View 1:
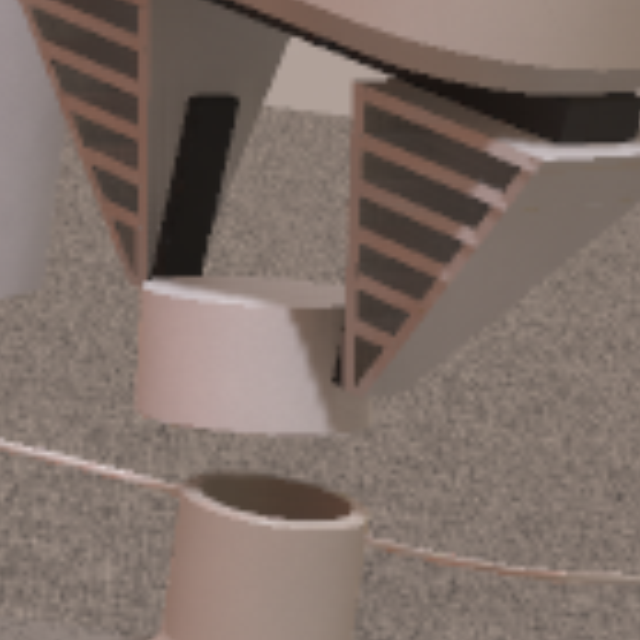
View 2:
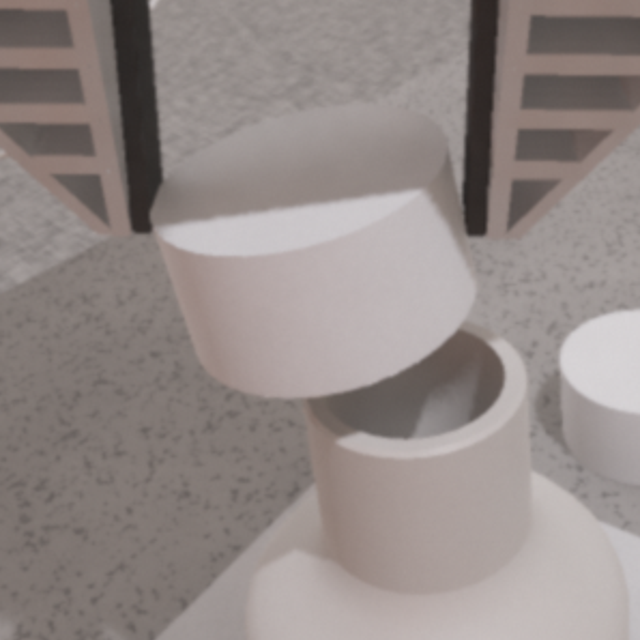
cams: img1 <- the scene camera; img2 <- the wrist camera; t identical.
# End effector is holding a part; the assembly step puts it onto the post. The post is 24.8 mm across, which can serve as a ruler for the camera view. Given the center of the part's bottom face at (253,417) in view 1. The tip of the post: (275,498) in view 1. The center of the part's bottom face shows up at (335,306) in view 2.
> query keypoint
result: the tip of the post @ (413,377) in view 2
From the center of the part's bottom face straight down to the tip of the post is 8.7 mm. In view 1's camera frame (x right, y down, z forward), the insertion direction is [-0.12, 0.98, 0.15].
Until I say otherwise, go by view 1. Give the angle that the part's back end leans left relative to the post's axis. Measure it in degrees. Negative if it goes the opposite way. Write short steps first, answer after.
Leading end at (253,417)
10 mm back along its center line: (257,342)
If it were straight, that would be at (263,344)
The difference has a component of 6.6 px left
At about 7.62 px/mm, that's 6.6 / 7.62 = 0.9 mm
Its back end leans asin(0.9 / 10) = 5° that way, so its leading end points right
Answer: 5

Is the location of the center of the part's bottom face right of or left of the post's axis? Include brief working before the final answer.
Leading end at (253,417), post at (275,498)
Gap along the axis ≈ 8.7 mm
Pushed straight on, it lands at (244,480)
Its miss has a component of 33.6 px left
Scale that way ≈ 7.64 px/mm
Offset = 33.6 / 7.64 = 4.4 mm
Answer: left

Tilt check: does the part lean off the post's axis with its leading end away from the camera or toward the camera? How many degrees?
toward, 5°

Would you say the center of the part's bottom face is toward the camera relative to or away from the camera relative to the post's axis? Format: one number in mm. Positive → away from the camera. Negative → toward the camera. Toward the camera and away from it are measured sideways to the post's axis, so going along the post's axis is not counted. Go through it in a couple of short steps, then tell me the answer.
View 1: leading end at (253,417), post at (275,498)
View 2: leading end at (335,306), post at (413,377)
Let g be the gap along the axis, d the offset away from view 1's camera, and s the offset to the right in view 1
s ≈ -4.4 mm
In view 1 it looks 10.1 mm out along the axis: 0.97 g + 0.25 d = 10.1
In view 2 it looks -7.6 mm across the axis (right is positive): -0.62 d + 0.78 s = -7.6
Solving: g = 8.7 mm, d = 6.7 mm
Answer: 6.7
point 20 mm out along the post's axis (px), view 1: (296,350)
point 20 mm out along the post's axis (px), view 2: (397,220)
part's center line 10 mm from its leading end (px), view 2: (314,228)
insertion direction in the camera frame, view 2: [0.09, 0.90, 0.43]
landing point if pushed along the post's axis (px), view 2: (344,370)
